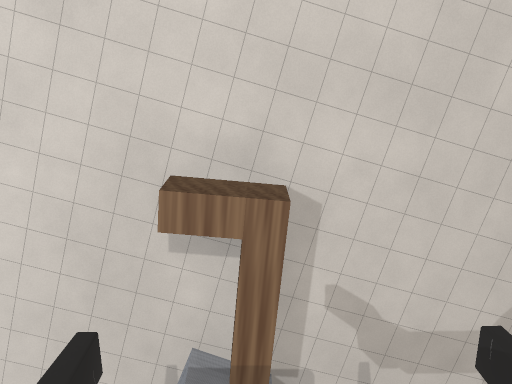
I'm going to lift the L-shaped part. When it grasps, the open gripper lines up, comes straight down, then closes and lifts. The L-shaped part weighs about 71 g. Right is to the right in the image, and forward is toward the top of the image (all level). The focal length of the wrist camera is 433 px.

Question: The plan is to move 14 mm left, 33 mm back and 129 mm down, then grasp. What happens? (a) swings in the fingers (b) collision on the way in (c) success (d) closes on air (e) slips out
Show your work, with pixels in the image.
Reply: Open fingertips: [154, 263] and [334, 260]
Their height above the table: 11 mm
Way in: clear.
The fingers overlap it by 22 mm from their tips.
Width at the pads: 23 mm
Once gripped, the pads press on it head-on.
Weight: about 71 g
Center of mass: [243, 265], 9 mm horizontally from the middle of where it's gripped
The pads can hold that.
Answer: c

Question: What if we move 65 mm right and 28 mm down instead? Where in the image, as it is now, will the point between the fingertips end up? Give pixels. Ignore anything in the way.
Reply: [473, 298]

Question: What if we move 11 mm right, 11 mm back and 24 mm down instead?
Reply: [316, 333]

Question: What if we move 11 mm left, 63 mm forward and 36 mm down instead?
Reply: [248, 108]

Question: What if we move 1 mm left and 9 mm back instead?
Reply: [286, 377]
